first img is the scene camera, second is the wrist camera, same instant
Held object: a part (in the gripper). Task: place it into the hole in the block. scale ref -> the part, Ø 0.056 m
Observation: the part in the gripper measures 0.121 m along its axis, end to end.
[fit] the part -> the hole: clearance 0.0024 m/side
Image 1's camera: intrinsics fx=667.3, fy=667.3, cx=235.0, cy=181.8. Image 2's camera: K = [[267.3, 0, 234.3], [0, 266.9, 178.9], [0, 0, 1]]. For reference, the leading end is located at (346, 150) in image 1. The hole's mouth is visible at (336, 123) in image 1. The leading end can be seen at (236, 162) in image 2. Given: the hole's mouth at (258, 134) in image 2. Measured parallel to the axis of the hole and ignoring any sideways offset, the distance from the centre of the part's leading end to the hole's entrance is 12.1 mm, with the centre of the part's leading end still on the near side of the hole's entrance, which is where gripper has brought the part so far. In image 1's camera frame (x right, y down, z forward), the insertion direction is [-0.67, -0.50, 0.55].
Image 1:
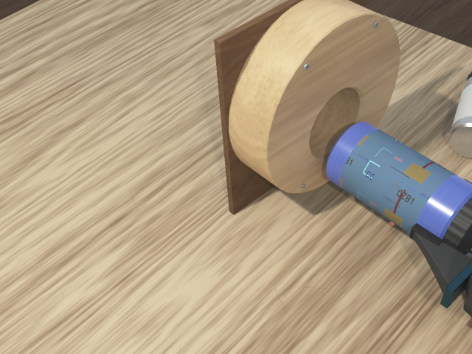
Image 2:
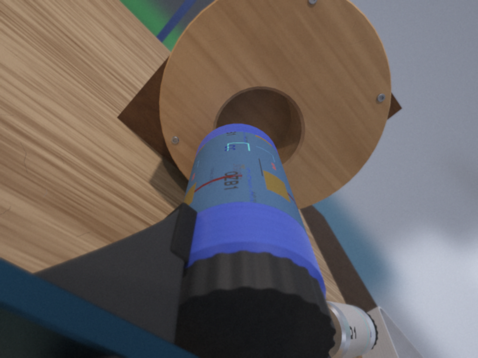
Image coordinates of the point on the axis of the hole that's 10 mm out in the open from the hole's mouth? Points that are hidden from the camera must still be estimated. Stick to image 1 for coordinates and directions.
(346, 129)
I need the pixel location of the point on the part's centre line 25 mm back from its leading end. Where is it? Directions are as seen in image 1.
(371, 165)
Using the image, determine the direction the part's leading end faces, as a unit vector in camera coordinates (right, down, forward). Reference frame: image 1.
[-0.70, -0.51, 0.50]
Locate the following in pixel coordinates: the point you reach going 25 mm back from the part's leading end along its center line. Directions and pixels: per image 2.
(237, 180)
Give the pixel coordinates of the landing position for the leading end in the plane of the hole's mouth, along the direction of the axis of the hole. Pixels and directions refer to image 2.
(236, 155)
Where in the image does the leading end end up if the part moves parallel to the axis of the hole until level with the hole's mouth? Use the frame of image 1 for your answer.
(335, 143)
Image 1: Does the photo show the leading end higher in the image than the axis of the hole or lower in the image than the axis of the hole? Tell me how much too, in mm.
Lower, 14.5 mm
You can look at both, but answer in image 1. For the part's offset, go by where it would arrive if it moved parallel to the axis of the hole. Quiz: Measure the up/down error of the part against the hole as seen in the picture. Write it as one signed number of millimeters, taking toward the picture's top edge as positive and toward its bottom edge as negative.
-14.5 mm
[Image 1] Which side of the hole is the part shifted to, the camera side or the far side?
The far side, 16.5 mm.
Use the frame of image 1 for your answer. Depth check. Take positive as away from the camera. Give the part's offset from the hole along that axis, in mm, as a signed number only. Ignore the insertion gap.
+16.5
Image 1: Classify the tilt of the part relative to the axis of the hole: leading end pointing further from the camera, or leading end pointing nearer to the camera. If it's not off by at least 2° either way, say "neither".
Nearer
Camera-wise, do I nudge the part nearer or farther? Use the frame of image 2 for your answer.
nearer
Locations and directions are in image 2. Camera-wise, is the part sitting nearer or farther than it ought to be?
farther
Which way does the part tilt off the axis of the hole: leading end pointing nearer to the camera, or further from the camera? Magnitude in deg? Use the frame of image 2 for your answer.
Nearer, 3.2°
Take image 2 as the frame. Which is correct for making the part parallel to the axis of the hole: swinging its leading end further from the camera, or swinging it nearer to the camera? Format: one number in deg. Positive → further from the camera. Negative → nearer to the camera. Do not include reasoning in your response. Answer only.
3.2
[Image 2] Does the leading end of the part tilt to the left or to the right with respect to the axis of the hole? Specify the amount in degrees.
Right, 1.3°
